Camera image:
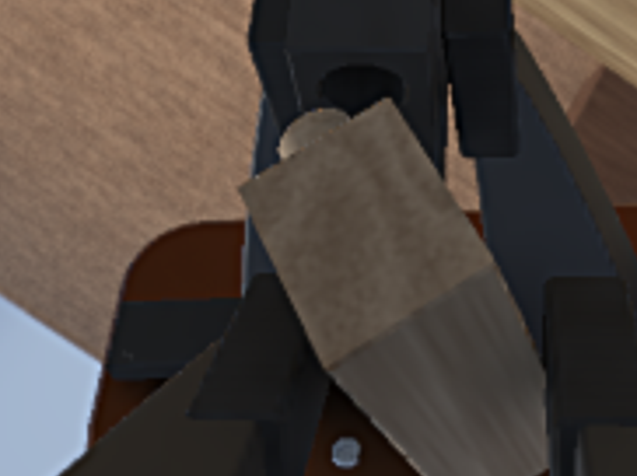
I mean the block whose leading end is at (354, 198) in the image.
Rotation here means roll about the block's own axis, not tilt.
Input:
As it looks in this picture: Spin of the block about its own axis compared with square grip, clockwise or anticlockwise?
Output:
anticlockwise
